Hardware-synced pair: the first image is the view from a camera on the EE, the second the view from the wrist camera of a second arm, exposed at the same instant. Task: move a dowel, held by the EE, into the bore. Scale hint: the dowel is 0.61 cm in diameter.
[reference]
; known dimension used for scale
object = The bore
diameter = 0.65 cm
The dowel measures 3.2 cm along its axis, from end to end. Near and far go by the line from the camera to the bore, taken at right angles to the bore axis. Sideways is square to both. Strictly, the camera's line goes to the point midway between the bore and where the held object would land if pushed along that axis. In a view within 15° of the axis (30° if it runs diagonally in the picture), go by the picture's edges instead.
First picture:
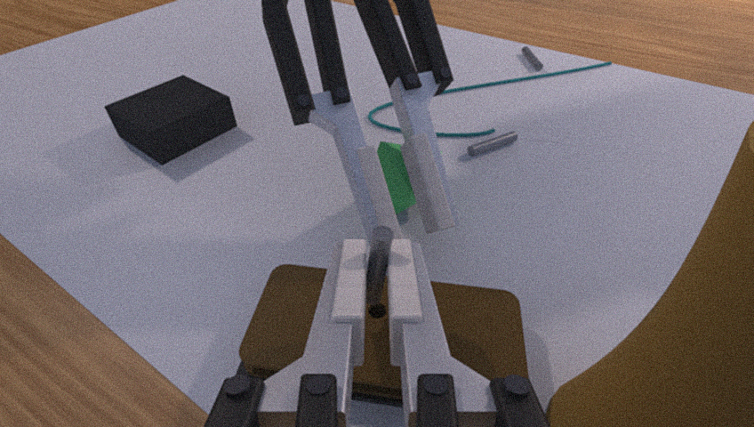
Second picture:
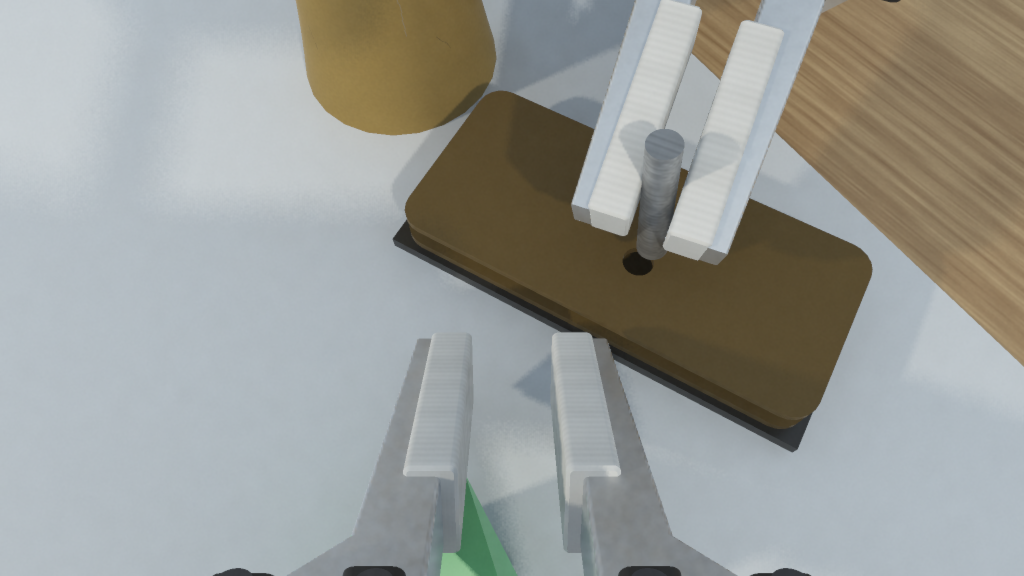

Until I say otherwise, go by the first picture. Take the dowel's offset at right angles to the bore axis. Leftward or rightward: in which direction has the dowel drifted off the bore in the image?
Leftward

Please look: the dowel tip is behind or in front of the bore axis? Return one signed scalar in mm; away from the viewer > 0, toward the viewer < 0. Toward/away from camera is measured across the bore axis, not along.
0

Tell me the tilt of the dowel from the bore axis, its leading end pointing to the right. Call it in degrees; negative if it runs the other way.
-6
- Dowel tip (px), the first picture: (372, 297)
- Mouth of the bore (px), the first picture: (377, 310)
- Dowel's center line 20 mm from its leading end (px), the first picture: (378, 259)
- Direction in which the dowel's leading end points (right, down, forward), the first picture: [-0.10, 0.72, 0.69]
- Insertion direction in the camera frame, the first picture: [0.00, 0.72, 0.69]
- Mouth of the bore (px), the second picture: (638, 261)
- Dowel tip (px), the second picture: (652, 246)
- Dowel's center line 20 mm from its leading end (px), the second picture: (659, 187)
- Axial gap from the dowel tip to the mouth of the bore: 8 mm
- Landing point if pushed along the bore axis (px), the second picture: (646, 264)
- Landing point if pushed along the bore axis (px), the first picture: (372, 310)

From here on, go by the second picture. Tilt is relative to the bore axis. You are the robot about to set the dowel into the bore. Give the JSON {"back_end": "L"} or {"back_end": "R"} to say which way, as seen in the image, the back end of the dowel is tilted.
{"back_end": "L"}

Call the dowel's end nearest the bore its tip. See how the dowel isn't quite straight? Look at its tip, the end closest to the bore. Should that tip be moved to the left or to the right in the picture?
Left
